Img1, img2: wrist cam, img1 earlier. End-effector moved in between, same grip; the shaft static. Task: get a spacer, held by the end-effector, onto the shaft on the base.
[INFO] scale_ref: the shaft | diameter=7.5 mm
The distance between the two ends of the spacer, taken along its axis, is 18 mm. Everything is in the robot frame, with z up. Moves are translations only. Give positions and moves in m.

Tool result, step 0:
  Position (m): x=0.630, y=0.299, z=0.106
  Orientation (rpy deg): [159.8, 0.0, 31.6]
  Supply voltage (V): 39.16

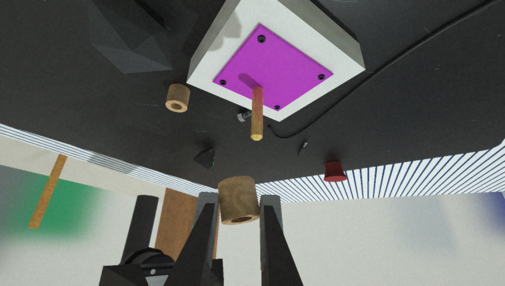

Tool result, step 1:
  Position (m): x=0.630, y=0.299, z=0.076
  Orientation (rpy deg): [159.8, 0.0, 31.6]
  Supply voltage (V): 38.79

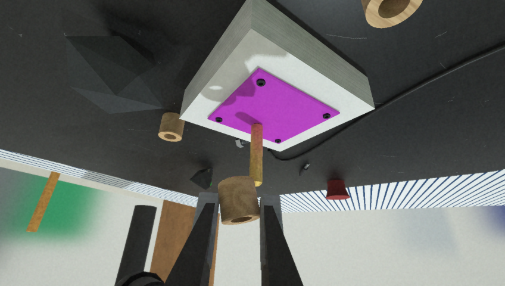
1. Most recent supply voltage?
38.79 V
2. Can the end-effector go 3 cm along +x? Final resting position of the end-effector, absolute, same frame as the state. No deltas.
x=0.660, y=0.299, z=0.076
